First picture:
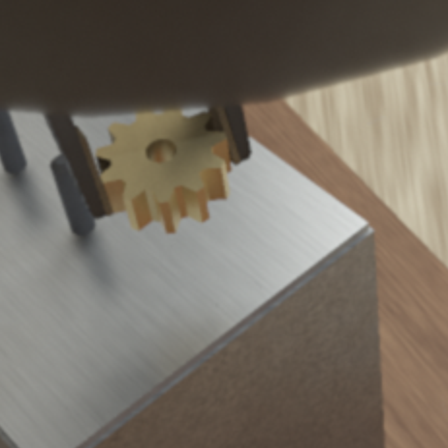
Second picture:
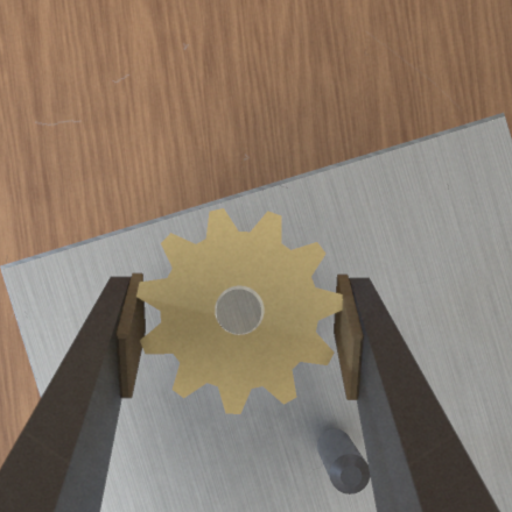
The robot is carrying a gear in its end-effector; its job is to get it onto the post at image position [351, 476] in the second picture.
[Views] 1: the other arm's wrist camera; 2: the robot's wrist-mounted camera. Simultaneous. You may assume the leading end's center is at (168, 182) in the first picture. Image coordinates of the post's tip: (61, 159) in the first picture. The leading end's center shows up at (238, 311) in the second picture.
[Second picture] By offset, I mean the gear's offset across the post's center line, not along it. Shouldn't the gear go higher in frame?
No

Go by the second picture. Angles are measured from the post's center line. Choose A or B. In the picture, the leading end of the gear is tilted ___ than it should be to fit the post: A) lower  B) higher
A

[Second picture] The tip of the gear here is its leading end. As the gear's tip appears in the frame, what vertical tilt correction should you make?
Tip tilted up

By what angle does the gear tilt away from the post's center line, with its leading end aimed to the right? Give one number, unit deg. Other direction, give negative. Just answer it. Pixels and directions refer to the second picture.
-1
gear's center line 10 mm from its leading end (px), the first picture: (162, 156)
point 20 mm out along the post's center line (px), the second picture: (368, 507)
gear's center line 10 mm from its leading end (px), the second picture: (239, 310)
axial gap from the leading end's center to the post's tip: 7.6 mm
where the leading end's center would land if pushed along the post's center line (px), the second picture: (238, 309)
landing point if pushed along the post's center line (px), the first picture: (172, 203)
